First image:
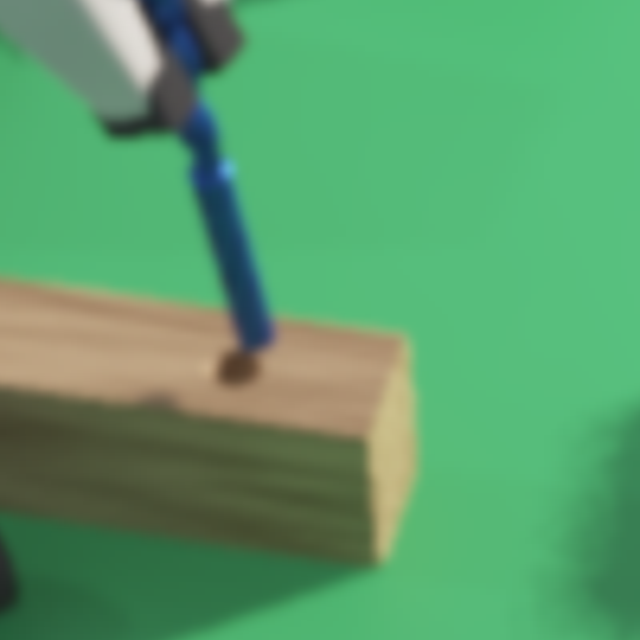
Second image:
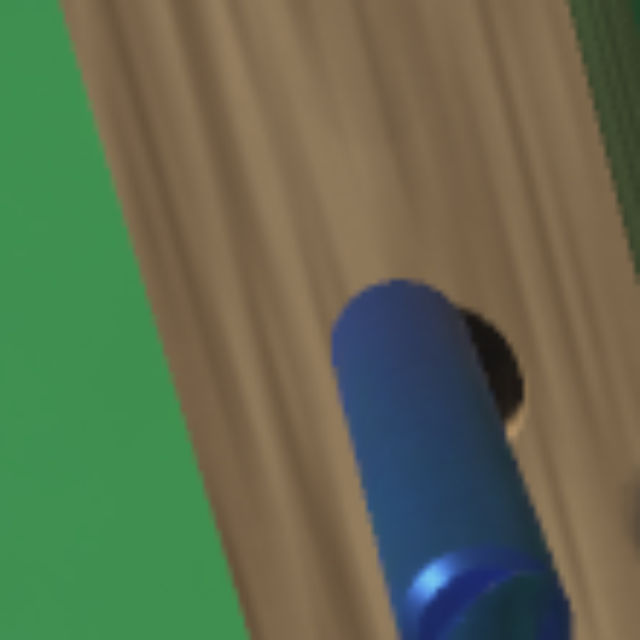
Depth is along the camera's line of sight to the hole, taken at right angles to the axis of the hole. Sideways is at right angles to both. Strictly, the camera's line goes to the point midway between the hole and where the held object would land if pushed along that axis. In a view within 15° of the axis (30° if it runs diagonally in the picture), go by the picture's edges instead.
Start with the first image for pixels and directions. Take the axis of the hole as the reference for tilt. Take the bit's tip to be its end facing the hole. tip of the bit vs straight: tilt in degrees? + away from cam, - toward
+9°
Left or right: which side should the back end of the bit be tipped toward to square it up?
Right
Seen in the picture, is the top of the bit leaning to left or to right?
left
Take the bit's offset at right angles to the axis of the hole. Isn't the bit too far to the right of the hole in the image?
Yes
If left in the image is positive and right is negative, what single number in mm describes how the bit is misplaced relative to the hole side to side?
-3 mm
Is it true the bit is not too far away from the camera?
Yes
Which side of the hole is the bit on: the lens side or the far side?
the lens side
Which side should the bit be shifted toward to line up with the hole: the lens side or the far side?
the far side
